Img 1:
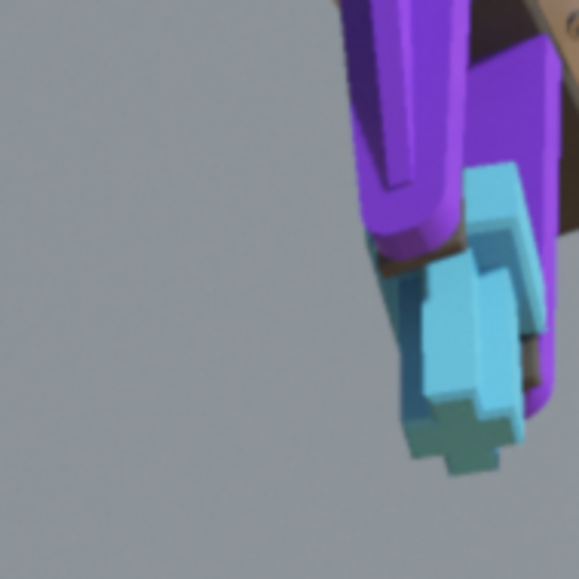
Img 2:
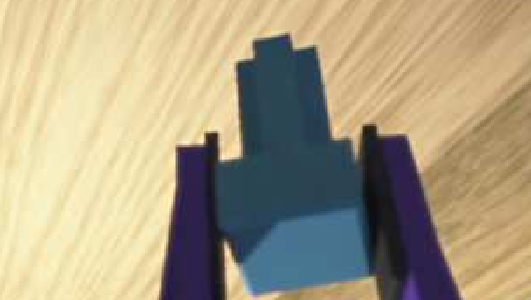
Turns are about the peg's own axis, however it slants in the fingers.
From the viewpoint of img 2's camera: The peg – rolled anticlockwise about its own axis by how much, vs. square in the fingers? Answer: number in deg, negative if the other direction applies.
12
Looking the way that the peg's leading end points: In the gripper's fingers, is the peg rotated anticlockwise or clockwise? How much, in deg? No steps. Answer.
Anticlockwise, 12°
